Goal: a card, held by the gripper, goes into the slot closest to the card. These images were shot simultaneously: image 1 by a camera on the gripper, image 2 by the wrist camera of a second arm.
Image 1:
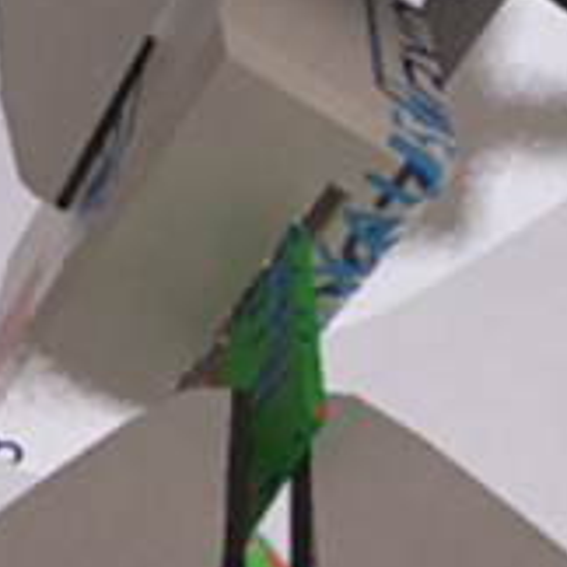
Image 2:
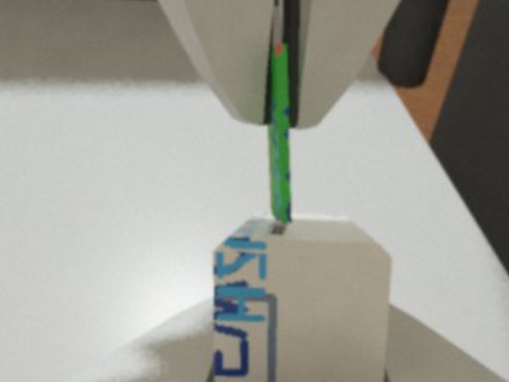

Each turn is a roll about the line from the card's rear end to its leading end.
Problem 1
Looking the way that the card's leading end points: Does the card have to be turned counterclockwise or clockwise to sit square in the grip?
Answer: Counterclockwise
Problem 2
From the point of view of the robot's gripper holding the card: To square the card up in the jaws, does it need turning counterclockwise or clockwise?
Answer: Counterclockwise
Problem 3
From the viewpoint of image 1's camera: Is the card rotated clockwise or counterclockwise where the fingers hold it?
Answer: Clockwise
